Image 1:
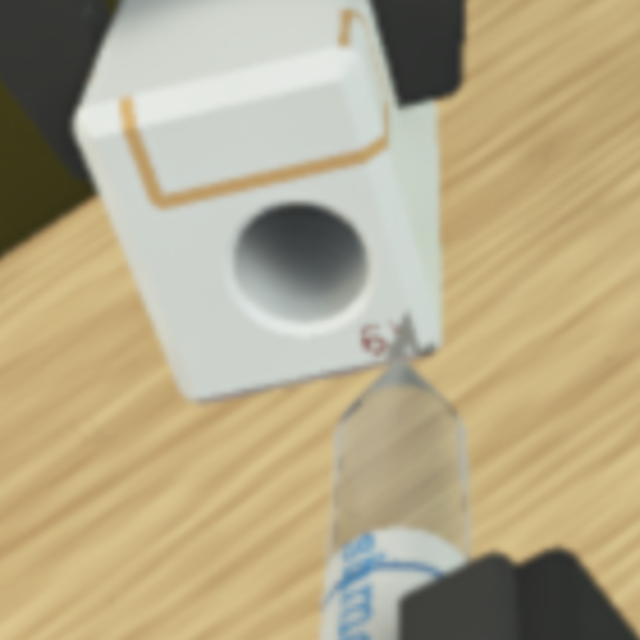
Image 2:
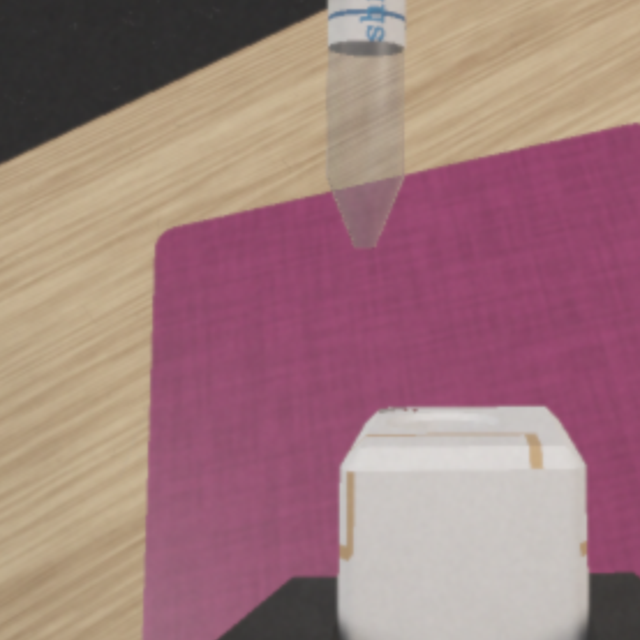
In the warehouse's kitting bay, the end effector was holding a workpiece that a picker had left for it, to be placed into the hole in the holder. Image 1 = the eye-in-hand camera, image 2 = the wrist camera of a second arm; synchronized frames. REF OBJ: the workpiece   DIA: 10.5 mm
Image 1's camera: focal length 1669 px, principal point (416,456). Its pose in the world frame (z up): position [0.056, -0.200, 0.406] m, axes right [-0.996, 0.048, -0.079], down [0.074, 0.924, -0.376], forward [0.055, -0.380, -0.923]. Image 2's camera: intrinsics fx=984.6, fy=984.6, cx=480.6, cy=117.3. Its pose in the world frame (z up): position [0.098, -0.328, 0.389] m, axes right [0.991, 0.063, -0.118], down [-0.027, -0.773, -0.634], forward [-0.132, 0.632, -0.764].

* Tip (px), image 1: (401,374)
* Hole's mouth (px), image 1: (300,269)
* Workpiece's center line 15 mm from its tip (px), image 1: (400,483)
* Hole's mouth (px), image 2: (442,421)
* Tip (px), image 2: (364,247)
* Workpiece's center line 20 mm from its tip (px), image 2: (366,98)
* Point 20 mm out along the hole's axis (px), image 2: (442,265)
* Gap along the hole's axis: 22 mm
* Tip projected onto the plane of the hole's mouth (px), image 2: (363,422)
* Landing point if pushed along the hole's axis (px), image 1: (403,242)
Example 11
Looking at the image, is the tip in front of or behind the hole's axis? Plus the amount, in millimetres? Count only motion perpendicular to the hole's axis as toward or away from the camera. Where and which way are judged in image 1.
4 mm in front
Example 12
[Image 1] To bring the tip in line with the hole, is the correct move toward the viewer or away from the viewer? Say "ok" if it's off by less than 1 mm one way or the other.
Away
